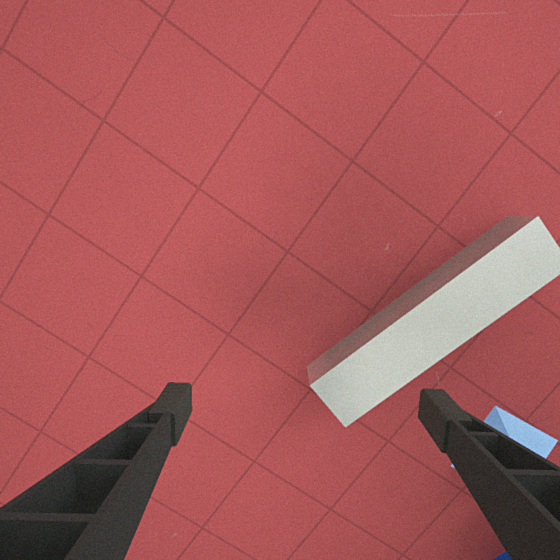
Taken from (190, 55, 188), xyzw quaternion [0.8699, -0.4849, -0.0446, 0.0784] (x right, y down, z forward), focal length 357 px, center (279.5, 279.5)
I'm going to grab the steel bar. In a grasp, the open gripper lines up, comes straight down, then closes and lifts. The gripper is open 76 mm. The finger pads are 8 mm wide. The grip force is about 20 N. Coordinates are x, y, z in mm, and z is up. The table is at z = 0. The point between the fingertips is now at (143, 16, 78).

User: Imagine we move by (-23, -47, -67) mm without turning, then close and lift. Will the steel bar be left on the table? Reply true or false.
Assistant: true
